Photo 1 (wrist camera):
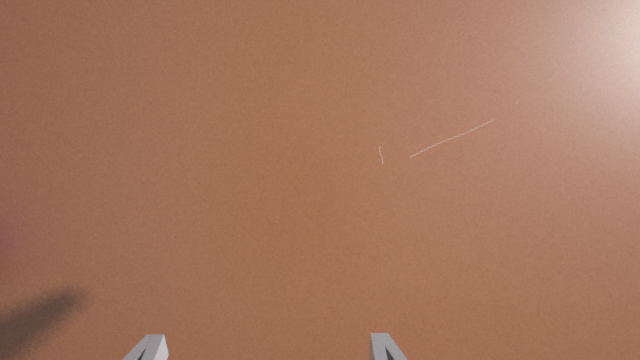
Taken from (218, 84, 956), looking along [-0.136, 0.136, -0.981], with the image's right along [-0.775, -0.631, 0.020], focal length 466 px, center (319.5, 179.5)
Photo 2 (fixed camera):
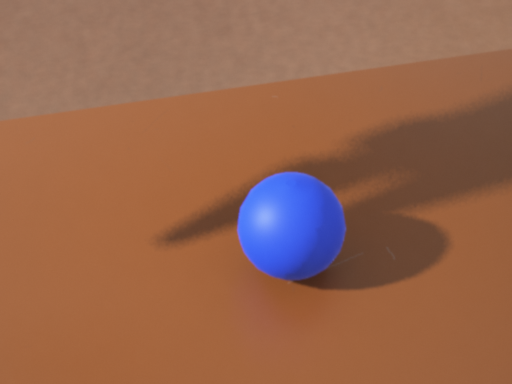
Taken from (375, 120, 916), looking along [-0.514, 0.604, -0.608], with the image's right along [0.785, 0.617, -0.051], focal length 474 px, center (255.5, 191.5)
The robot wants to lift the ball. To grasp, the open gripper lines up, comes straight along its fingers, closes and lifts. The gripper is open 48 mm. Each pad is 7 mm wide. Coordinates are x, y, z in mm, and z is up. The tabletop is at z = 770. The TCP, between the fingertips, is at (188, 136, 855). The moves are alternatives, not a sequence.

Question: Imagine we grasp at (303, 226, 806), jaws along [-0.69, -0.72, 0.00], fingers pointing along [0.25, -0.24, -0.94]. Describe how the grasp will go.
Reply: It slips out of the fingers as they lift.

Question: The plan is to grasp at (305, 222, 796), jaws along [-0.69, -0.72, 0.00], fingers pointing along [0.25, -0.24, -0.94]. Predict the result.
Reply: It slips out as the fingers close.

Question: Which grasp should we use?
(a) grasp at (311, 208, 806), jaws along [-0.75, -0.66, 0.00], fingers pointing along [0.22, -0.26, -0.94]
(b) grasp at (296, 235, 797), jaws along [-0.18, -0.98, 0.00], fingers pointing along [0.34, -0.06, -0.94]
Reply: (b)

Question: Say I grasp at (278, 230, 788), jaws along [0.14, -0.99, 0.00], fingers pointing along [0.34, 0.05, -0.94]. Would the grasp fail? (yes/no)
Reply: yes

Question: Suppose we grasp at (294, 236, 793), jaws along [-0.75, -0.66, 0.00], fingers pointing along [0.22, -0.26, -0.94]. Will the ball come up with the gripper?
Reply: Yes.

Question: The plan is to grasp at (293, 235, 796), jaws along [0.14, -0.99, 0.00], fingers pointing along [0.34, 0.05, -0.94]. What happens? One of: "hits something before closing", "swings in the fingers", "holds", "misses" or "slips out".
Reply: holds
